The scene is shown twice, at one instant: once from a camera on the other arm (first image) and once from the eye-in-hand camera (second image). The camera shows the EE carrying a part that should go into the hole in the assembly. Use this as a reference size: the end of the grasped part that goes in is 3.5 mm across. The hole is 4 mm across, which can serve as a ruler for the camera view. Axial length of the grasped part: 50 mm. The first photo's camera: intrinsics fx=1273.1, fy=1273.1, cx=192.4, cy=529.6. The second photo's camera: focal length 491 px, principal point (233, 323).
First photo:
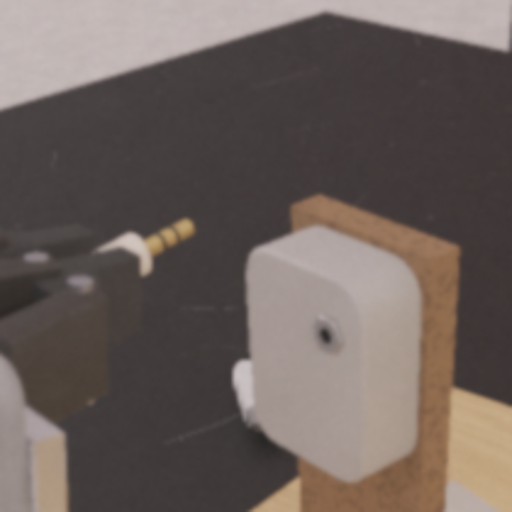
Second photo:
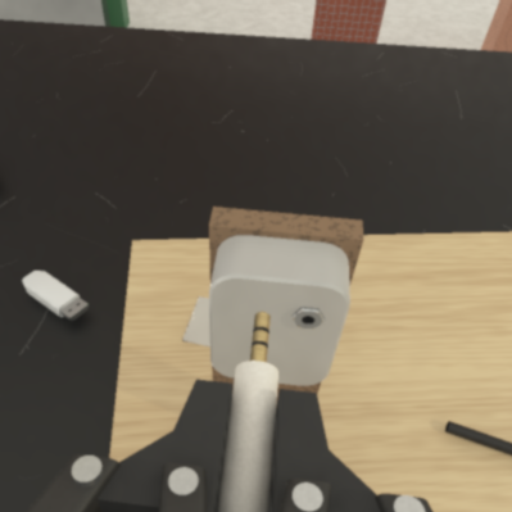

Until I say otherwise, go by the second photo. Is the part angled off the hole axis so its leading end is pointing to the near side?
Yes

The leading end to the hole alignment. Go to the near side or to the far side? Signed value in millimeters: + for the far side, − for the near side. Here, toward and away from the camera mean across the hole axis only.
32

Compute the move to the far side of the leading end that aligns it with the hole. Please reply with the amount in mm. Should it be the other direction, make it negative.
32

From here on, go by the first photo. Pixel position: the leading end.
(190, 225)

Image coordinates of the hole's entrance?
(325, 336)

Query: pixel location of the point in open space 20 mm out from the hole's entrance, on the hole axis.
(258, 366)

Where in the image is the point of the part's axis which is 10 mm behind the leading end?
(153, 245)

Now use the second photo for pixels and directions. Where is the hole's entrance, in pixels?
(308, 320)

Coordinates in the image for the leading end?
(262, 314)

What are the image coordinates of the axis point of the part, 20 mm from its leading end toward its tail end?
(254, 398)

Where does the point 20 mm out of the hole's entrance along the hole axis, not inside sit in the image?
(306, 375)

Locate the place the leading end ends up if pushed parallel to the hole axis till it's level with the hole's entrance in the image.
(270, 237)

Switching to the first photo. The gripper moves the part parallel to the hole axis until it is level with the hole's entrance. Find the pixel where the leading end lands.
(282, 191)
